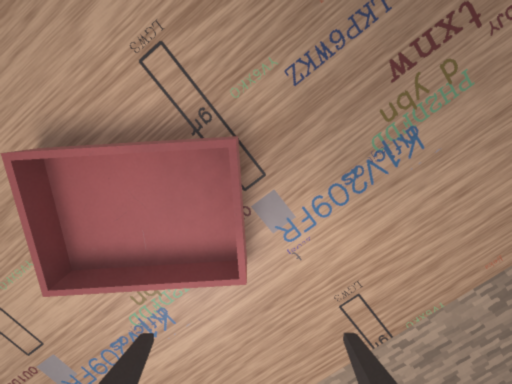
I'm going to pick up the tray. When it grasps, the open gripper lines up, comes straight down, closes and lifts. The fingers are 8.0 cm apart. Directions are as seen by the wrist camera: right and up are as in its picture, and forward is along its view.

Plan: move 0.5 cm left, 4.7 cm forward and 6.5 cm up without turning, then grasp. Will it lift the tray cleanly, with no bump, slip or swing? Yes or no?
Yes
